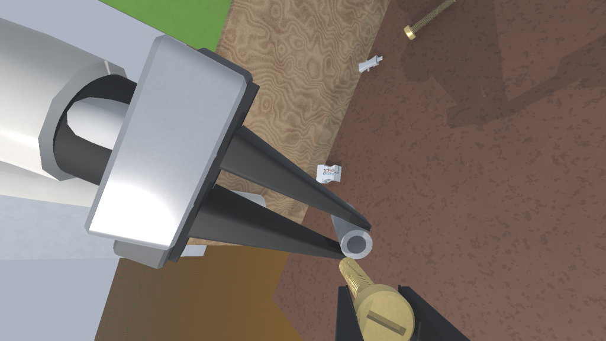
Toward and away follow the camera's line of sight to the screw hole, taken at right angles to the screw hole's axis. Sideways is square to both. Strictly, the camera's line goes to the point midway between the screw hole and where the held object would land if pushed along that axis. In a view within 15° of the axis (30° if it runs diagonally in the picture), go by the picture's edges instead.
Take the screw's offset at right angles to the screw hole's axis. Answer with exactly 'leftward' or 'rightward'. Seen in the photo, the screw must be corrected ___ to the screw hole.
rightward

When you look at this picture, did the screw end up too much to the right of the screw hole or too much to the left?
left

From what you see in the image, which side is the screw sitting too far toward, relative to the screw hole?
The left

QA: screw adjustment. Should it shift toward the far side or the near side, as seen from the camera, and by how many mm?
Near side, 6.7 mm

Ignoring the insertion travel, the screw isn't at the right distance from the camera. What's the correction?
Bring it closer to the camera.

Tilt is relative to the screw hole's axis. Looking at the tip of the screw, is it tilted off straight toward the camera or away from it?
Away

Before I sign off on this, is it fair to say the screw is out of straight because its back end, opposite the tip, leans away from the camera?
No

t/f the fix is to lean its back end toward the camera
false

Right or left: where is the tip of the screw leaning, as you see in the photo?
left
